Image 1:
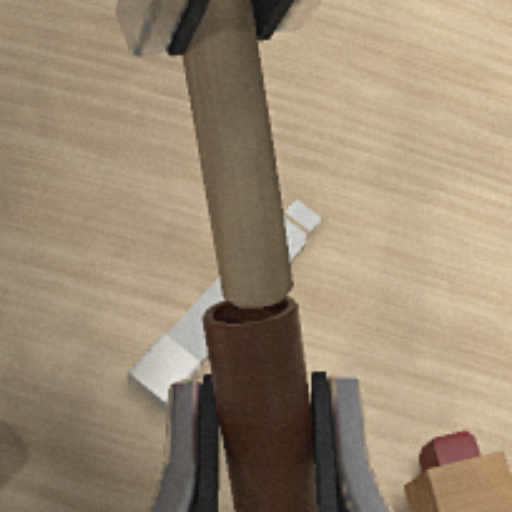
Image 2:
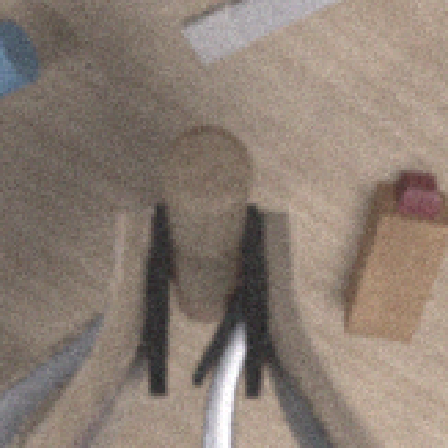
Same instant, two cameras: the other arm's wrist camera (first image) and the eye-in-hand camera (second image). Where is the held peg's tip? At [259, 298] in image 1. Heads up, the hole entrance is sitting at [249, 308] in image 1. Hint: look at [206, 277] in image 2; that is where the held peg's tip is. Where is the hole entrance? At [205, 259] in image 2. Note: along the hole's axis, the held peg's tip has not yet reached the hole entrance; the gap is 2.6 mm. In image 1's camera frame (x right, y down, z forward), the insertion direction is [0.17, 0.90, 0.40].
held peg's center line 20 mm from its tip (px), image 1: [238, 165]
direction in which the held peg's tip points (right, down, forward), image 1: [0.17, 0.90, 0.40]
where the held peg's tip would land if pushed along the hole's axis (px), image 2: [206, 279]
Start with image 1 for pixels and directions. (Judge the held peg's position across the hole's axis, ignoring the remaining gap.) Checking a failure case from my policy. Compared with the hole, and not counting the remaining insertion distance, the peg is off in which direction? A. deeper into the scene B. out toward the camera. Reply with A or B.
B
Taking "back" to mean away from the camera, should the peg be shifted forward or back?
back
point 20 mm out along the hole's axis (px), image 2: [205, 239]
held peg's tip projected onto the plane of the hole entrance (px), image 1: [261, 314]
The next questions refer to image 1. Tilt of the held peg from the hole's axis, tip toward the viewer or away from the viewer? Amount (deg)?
0 deg
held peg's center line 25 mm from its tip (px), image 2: [206, 253]
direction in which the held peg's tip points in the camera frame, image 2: [0.09, 0.21, 0.97]
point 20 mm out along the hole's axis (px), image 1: [229, 179]
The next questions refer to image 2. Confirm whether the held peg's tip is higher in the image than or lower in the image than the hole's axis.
lower
